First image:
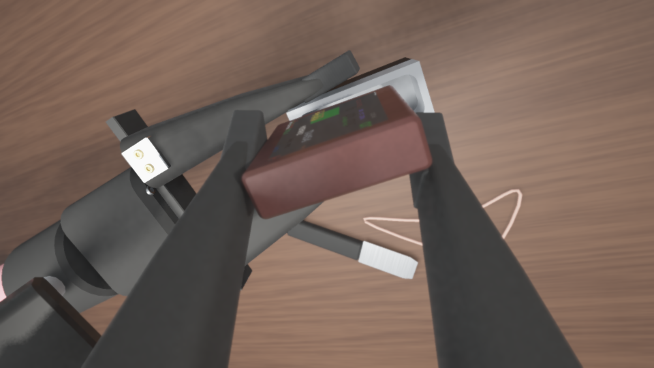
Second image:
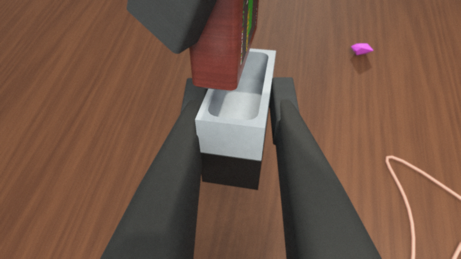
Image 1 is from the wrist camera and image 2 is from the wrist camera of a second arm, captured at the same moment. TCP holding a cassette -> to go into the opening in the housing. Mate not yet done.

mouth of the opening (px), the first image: (361, 115)
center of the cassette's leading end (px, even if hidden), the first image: (338, 122)
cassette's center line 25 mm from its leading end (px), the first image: (337, 138)
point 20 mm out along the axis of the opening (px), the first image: (363, 125)
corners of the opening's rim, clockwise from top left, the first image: (295, 117), (414, 71), (427, 114), (312, 157)
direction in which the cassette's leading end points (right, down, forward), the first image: [0.04, -0.36, 0.93]
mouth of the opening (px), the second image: (242, 79)
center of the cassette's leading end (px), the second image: (229, 54)
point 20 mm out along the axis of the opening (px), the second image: (243, 35)
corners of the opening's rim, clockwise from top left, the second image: (231, 49), (269, 53), (257, 121), (205, 115)
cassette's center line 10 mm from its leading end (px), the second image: (229, 28)
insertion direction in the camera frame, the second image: [0.00, 0.74, 0.68]
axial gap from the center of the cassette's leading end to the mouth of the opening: 16.4 mm
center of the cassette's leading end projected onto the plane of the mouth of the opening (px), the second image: (229, 90)
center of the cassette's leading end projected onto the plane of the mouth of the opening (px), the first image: (338, 114)
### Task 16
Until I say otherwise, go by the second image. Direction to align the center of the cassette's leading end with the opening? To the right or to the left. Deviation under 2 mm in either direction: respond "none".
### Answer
right
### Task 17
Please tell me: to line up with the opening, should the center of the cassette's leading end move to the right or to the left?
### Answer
right
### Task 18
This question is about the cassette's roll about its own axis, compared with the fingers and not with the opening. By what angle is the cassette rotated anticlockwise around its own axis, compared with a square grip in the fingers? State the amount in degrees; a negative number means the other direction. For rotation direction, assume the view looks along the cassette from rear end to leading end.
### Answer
21
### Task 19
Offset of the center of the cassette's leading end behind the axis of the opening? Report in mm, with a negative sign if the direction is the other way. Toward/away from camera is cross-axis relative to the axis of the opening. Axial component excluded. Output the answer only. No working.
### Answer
-8.3
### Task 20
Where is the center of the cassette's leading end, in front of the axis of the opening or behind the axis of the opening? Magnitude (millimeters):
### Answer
8.3 mm in front
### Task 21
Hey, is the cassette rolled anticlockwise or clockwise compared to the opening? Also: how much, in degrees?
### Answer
1° clockwise
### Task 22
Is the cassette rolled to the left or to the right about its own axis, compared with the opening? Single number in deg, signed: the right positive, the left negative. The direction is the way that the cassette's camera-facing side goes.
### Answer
-1
